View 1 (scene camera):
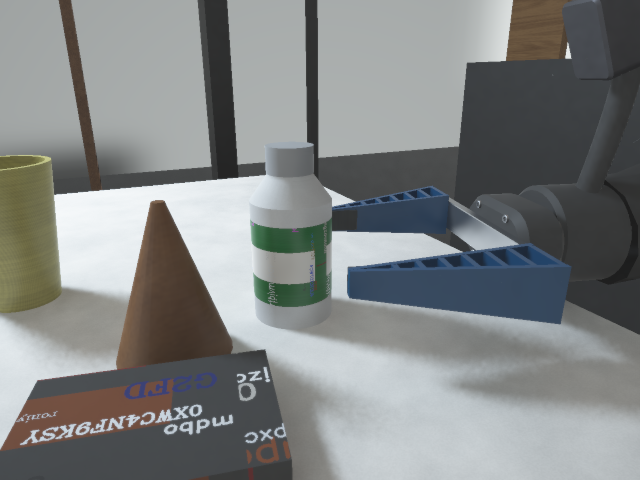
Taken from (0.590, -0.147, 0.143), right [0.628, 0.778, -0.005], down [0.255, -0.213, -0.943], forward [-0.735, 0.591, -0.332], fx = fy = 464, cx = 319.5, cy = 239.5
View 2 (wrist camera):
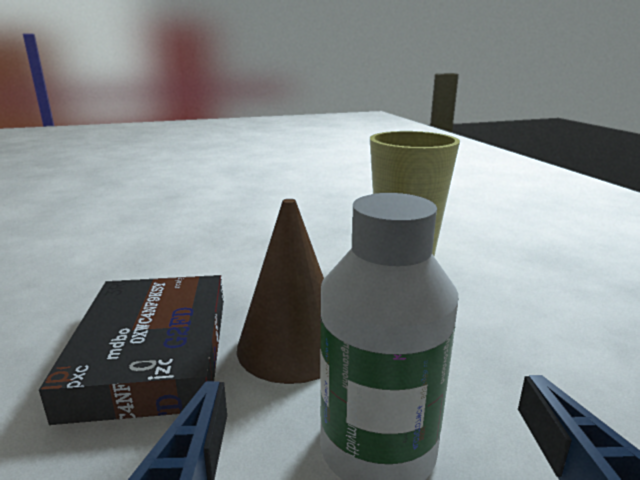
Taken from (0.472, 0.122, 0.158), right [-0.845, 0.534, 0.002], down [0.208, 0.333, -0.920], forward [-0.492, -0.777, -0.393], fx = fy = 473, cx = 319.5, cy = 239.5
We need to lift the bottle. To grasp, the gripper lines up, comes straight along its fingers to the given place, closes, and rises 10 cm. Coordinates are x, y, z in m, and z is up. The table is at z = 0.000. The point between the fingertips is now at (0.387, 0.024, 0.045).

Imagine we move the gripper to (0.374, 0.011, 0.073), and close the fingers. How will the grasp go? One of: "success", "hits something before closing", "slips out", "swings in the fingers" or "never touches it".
success
